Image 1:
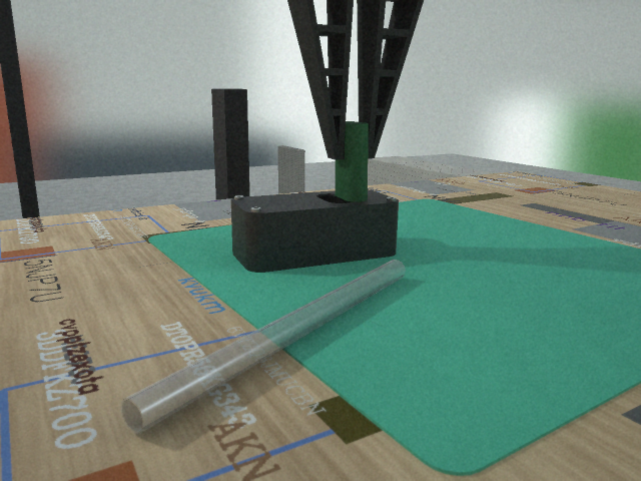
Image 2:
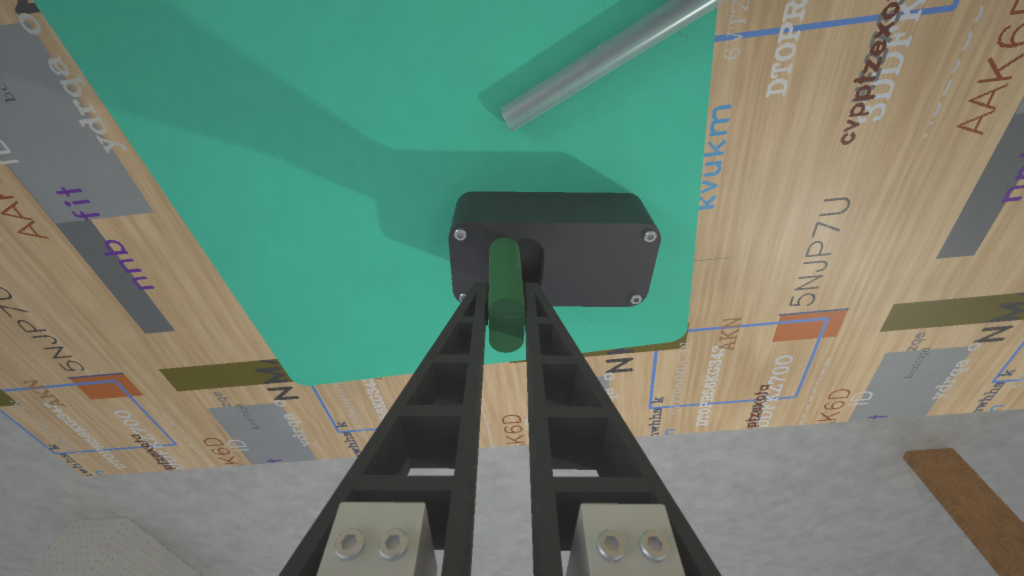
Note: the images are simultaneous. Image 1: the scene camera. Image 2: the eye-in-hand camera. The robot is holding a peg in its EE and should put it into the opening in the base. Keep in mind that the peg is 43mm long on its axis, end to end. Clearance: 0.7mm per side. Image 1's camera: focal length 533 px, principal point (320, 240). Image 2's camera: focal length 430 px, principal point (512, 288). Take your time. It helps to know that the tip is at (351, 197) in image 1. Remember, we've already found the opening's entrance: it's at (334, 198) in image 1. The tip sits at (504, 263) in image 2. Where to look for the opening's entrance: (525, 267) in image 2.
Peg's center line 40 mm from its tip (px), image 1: (350, 128)
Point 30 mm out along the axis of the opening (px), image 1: (335, 146)
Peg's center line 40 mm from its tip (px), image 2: (506, 321)
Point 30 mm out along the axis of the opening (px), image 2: (527, 309)
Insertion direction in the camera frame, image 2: [0.00, -0.58, 0.81]
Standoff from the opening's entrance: 0.4 mm
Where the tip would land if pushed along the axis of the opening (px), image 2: (504, 263)
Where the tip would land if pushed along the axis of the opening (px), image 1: (351, 197)

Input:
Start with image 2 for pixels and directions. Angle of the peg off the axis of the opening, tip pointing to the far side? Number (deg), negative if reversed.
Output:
-0.1

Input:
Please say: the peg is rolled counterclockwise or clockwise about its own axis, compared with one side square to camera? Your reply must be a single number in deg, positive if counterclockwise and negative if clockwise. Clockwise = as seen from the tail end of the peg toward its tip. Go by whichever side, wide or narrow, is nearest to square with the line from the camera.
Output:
-2.4

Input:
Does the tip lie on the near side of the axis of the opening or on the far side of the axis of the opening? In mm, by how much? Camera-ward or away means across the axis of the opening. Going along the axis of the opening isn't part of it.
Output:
Near side, 2.7 mm

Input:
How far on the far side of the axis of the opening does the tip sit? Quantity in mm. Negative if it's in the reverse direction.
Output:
-2.7
